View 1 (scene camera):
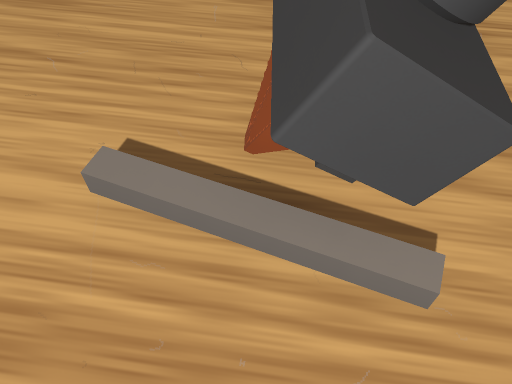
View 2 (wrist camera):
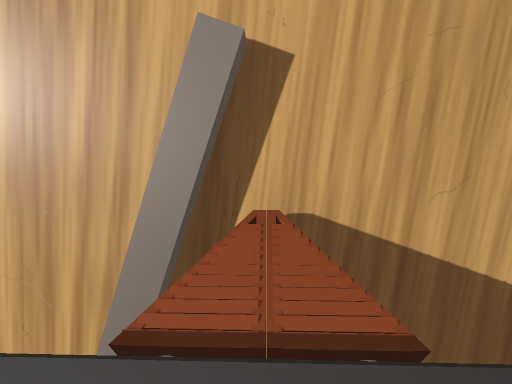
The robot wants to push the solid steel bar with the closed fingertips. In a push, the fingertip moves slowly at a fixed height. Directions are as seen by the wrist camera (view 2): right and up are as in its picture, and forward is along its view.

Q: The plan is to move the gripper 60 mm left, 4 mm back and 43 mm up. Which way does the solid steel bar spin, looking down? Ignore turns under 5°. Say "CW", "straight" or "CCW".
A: CCW

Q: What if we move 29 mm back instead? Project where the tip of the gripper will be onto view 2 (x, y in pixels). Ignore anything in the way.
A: [270, 223]

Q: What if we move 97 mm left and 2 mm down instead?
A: [6, 219]
